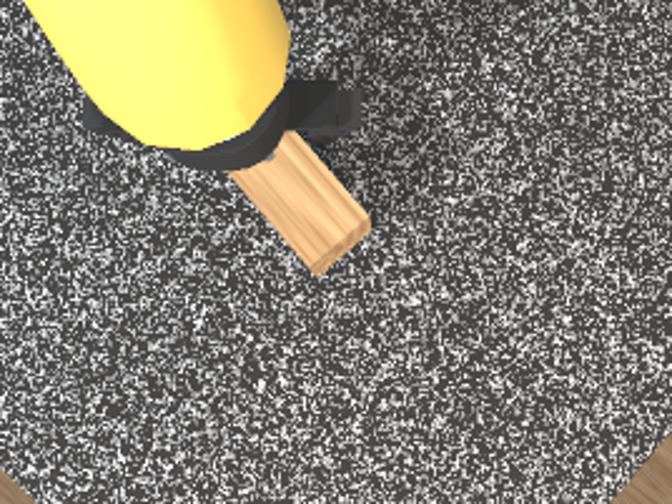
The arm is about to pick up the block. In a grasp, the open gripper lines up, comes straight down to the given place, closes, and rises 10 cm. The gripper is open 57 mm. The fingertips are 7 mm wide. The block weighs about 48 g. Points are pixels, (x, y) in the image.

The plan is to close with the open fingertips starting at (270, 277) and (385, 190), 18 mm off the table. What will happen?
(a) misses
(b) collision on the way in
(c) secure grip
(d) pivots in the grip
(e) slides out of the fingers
c
